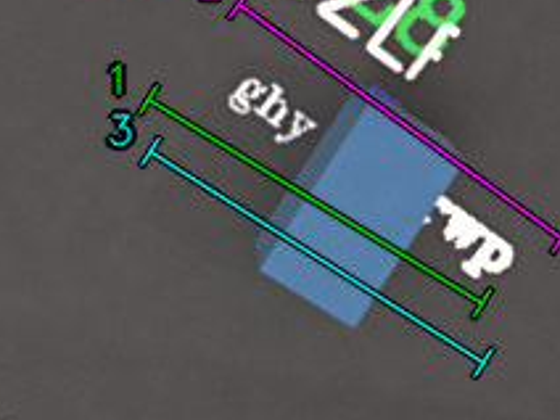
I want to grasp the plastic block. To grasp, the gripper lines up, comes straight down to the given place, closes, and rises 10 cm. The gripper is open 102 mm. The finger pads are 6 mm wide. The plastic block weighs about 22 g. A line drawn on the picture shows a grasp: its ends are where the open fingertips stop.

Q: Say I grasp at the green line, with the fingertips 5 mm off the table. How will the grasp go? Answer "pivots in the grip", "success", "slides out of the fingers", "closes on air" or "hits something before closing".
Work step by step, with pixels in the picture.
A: Open fingertips: (148, 99) and (482, 303)
Way in: clear.
The fingers overlap it by 13 mm from their tips.
Width at the pads: 28 mm
Once gripped, the pads press on it head-on.
Weight: about 22 g
Center of mass: (356, 202), 6 mm horizontally from the middle of where it's gripped
The pads can hold that.
Answer: success
